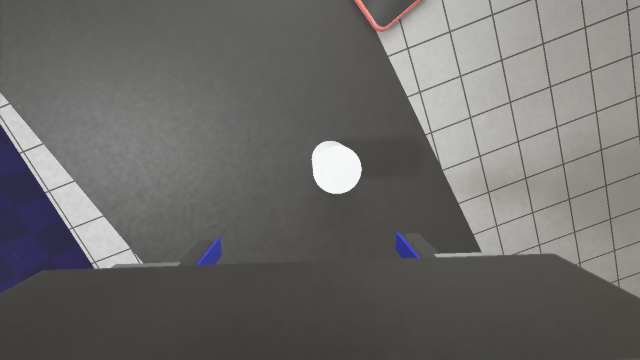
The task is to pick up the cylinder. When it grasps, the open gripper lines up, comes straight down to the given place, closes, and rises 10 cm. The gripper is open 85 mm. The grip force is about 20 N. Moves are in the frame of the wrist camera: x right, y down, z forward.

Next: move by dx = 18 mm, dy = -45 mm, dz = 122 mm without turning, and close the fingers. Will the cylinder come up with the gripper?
Yes.

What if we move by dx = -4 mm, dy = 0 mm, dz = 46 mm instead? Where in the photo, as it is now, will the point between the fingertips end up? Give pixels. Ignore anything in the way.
(306, 226)

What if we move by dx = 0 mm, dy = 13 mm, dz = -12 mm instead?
(308, 280)
